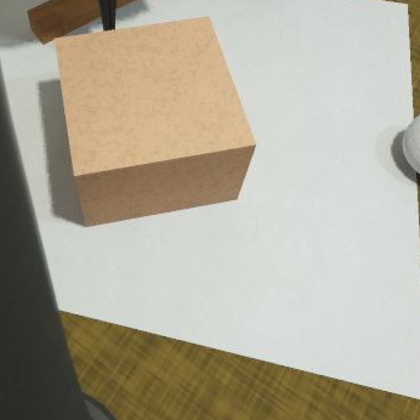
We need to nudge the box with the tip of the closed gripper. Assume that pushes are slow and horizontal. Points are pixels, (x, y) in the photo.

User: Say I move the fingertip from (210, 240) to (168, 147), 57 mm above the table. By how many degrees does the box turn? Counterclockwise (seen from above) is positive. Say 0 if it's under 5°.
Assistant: 0
